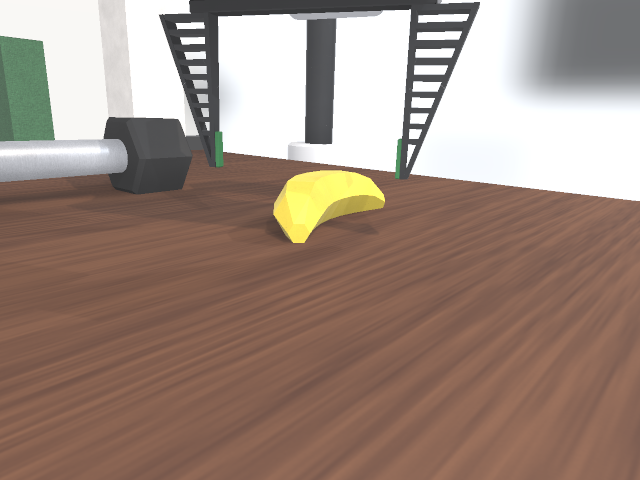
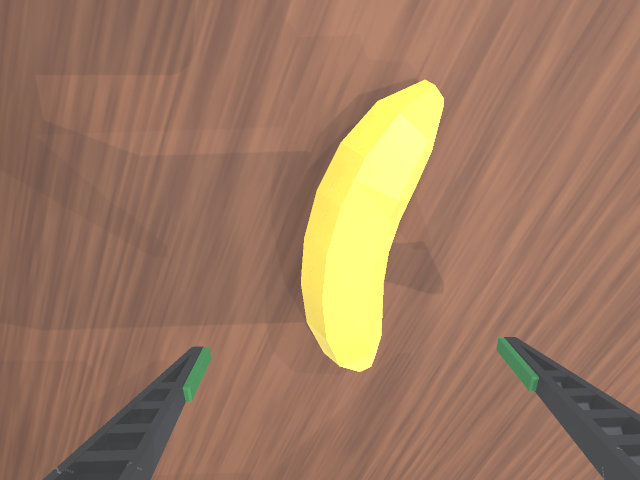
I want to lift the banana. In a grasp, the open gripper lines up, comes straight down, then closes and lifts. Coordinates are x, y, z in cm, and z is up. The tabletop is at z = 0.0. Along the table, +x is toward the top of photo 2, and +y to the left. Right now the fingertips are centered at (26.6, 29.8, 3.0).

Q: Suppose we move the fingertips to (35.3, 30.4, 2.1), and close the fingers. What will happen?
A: The fingers miss it, and close on air.

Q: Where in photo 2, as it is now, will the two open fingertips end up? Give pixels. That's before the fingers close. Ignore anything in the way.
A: (167, 67) and (512, 56)

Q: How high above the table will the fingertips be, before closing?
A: 2.1 cm
